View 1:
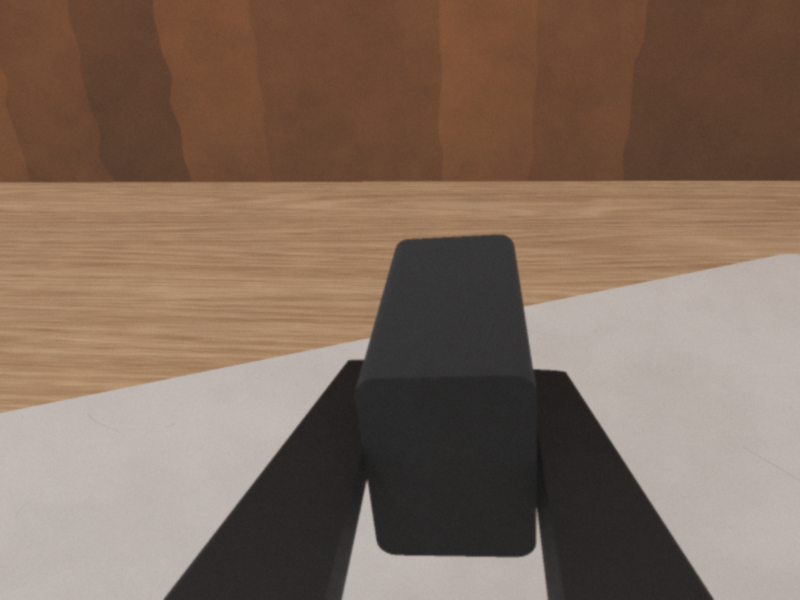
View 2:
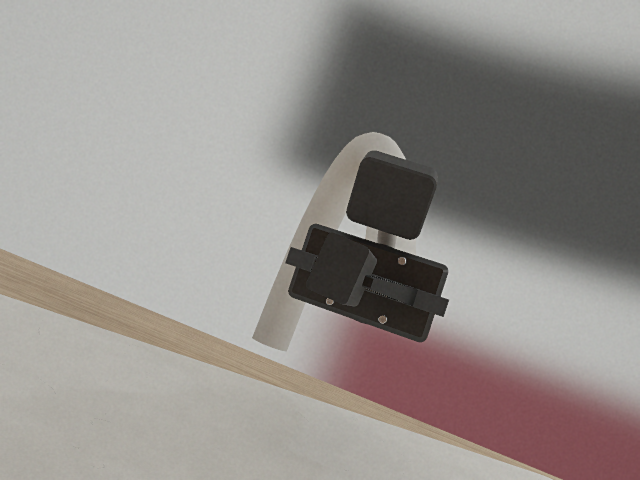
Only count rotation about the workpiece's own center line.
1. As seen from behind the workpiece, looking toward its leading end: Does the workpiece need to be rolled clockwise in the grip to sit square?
Yes
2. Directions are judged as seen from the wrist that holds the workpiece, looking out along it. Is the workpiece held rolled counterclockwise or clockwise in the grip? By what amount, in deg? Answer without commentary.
Counterclockwise, 5 deg
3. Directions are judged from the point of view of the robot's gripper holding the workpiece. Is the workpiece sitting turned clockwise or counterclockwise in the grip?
Counterclockwise
